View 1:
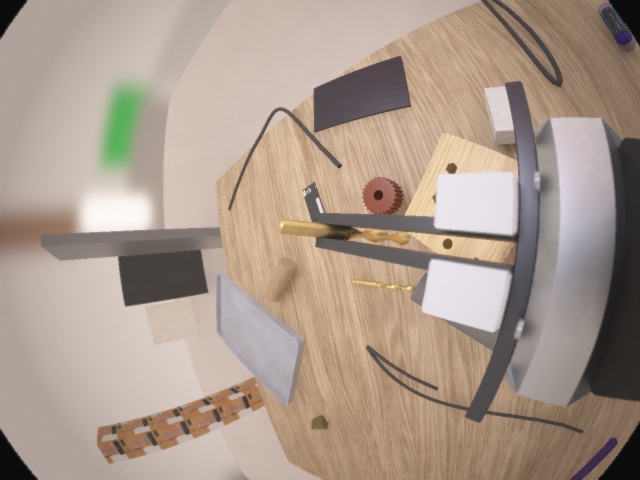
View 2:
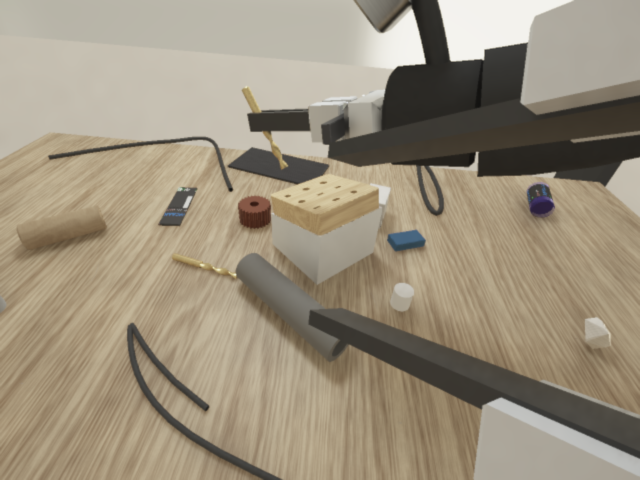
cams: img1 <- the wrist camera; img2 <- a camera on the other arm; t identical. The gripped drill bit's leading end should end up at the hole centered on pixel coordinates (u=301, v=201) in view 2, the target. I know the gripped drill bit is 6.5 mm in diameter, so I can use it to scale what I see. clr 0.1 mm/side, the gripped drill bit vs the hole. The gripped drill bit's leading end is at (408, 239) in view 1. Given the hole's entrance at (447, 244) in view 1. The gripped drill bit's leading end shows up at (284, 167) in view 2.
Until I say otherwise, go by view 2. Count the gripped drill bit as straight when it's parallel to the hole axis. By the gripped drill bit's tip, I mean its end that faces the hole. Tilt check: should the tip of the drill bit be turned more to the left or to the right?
left
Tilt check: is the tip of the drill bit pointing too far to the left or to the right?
right
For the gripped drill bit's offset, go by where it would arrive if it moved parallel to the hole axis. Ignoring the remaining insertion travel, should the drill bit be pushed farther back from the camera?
No.
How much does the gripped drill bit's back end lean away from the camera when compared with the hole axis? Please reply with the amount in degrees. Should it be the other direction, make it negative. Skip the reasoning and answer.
10.8
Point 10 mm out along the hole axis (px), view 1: (441, 243)
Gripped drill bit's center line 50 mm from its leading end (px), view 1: (317, 230)
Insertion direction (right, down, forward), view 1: [0.79, 0.08, 0.60]
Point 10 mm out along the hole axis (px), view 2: (300, 190)
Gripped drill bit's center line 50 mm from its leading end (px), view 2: (255, 109)
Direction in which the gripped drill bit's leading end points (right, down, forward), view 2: [0.42, 0.85, 0.31]
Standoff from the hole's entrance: 29.3 mm
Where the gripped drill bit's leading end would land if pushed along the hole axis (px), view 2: (289, 200)
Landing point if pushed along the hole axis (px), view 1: (430, 242)
